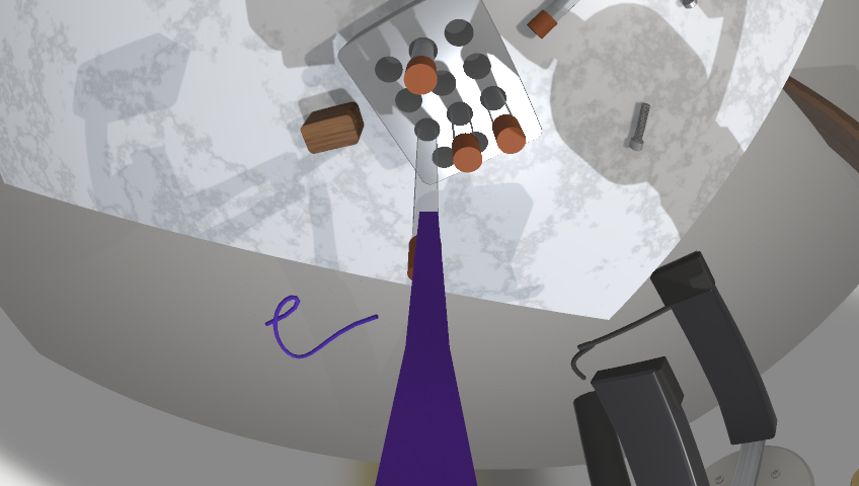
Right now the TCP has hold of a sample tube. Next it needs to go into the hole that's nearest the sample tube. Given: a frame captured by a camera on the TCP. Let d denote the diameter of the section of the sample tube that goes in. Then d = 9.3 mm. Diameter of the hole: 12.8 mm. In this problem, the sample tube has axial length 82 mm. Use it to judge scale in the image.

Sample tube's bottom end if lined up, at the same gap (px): [427, 134]
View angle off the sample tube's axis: 33 degrees
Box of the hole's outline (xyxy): [414, 118, 440, 141]
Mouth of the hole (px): [427, 129]
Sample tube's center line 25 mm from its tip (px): [426, 163]
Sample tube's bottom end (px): [427, 131]
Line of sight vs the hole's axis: 25 degrees

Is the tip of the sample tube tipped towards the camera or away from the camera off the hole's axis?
Towards

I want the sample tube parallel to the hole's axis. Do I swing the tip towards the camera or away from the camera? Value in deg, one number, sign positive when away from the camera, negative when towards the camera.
8
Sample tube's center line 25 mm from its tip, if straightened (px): [426, 156]
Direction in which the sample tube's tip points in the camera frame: [0.01, -0.77, 0.64]
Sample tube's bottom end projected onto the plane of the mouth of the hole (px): [427, 127]
